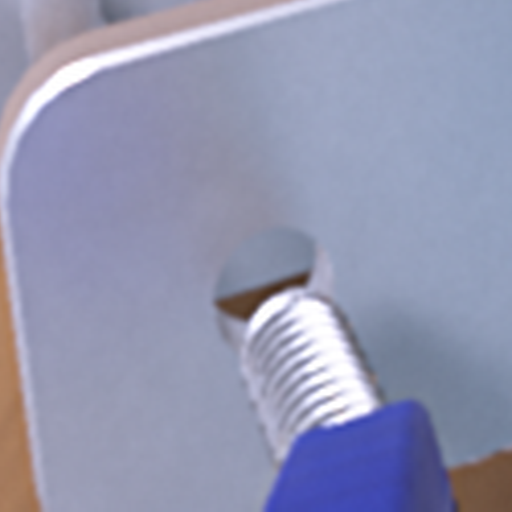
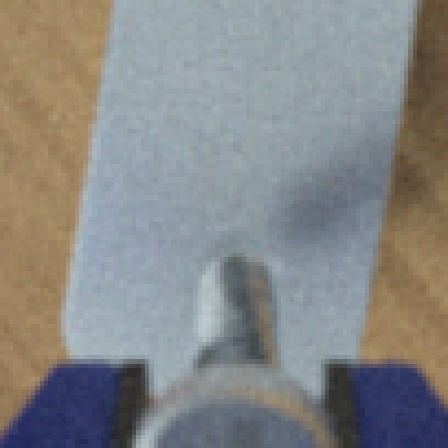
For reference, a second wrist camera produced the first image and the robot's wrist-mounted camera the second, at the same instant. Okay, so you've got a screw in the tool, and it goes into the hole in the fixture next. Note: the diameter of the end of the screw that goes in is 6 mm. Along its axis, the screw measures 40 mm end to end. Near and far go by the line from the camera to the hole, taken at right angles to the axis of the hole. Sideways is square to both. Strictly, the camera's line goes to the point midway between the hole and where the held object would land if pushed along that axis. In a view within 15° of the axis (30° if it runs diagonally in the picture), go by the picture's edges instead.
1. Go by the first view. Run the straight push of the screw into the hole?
Yes. It's lined up and straight, so slide it straight in.
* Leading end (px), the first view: [296, 348]
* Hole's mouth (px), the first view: [274, 294]
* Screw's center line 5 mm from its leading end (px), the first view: [317, 402]
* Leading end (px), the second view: [237, 285]
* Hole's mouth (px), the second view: [239, 267]
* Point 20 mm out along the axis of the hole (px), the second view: [237, 338]
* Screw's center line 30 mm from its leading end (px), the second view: [235, 415]
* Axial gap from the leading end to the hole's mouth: 5.8 mm
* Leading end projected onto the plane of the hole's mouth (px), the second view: [237, 267]
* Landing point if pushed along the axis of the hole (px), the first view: [273, 292]
